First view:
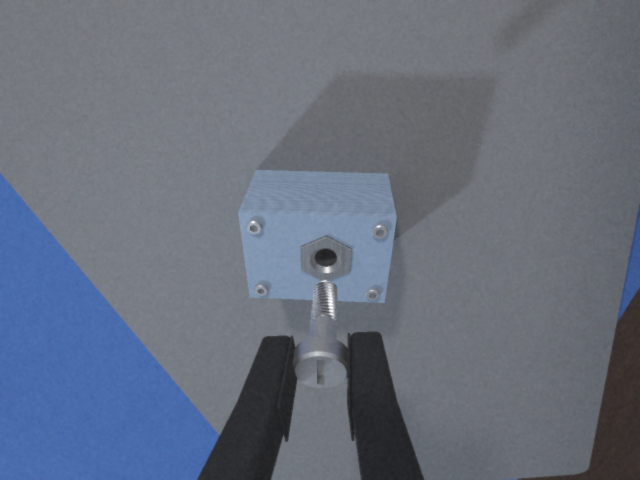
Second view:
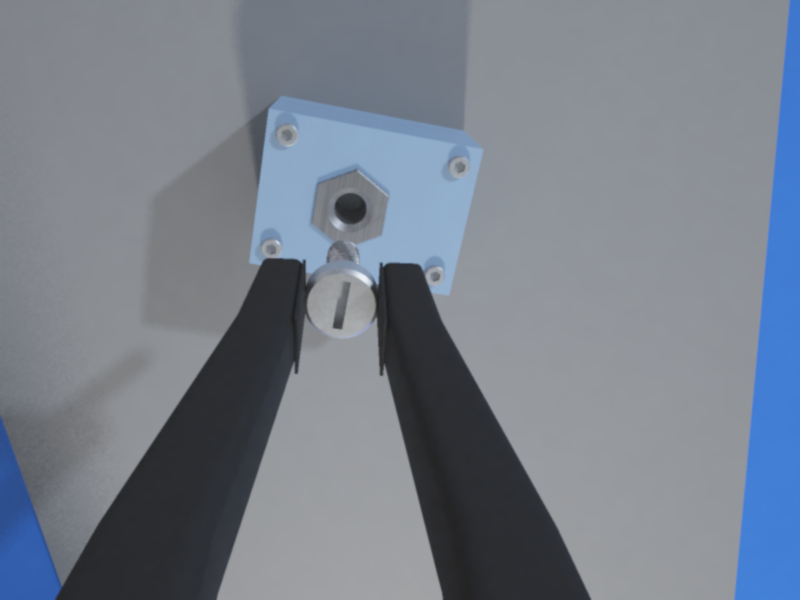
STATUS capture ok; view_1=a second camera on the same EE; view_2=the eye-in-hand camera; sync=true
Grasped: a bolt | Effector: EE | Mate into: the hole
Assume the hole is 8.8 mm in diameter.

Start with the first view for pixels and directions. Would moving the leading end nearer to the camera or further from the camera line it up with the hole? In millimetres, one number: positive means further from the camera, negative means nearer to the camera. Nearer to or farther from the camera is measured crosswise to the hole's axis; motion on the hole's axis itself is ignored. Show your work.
The first view: leading end at x=325, y=288, hole at x=325, y=260
The second view: leading end at x=343, y=254, hole at x=350, y=210
Let g be the gap along the axis, d the offset away from the first view's camera, and s the offset to the right in the first view
s ≈ 0.6 mm
In the first view it looks 9.1 mm out along the axis: 0.63 g + 0.78 d = 9.1
In the second view it looks 10.7 mm out along the axis: 0.24 g - 0.95 d - 0.19 s = 10.7
Solving: g = 21.7 mm, d = -5.9 mm
Final answer: 5.9
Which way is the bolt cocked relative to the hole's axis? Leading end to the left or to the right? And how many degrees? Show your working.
Leading end at x=325, y=288
30 mm back along its center line: x=321, y=364
If it were straight, that would be at x=321, y=365
The difference has a component of 0.1 px to the left
At about 3.74 px/mm, that's 0.1 / 3.74 = 0.0 mm
Its back end leans asin(0.0 / 30) = 0° that way
Final answer: 0 degrees
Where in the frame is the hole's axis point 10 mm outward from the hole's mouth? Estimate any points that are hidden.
x=324, y=278
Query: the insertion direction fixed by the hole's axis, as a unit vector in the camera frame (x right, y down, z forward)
[0.05, -0.58, 0.81]
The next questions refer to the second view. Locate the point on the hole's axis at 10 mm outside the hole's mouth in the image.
x=350, y=220
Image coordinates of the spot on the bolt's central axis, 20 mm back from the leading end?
x=342, y=283
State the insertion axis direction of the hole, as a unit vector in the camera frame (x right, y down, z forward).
[-0.06, -0.36, 0.93]
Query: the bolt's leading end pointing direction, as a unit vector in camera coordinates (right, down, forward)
[-0.06, -0.37, 0.93]
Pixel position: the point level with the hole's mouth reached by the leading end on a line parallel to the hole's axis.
x=344, y=230
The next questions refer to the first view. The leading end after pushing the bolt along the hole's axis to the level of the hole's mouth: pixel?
x=328, y=248
